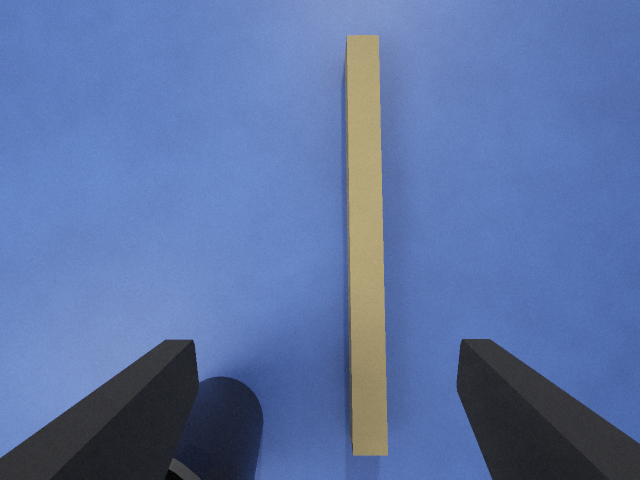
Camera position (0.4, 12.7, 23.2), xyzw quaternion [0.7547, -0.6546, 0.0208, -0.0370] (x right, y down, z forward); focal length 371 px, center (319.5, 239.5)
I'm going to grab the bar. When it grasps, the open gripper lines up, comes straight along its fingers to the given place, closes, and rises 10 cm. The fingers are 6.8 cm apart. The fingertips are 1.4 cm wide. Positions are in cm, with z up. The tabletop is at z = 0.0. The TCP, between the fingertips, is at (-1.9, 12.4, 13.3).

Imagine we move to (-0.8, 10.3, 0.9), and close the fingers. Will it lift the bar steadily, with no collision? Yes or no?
Yes

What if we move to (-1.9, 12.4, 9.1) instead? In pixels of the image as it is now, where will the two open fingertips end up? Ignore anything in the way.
(236, 335) and (417, 335)

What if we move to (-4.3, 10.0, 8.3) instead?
(291, 401) and (466, 401)
